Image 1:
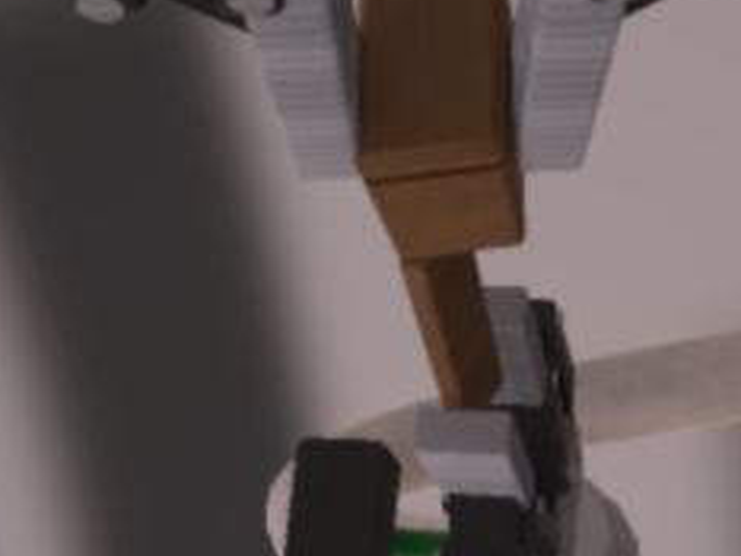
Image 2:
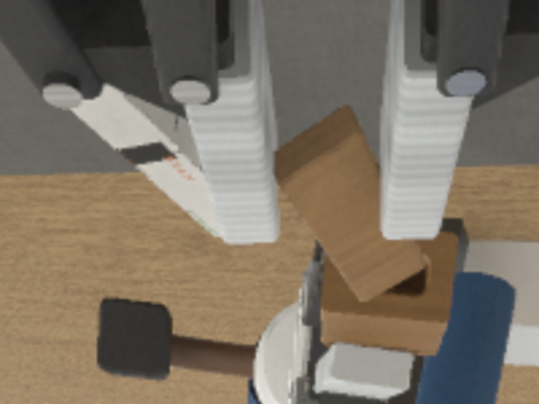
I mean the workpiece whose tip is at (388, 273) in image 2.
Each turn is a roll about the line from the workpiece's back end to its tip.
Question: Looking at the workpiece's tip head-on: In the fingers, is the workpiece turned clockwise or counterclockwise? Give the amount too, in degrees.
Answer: clockwise, 21°
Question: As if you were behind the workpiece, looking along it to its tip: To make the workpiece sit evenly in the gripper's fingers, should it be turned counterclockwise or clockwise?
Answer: clockwise
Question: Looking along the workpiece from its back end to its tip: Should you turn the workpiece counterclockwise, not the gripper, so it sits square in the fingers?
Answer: no
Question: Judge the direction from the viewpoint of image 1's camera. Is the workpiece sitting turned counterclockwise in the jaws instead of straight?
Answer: no
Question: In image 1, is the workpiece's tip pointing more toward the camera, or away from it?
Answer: toward
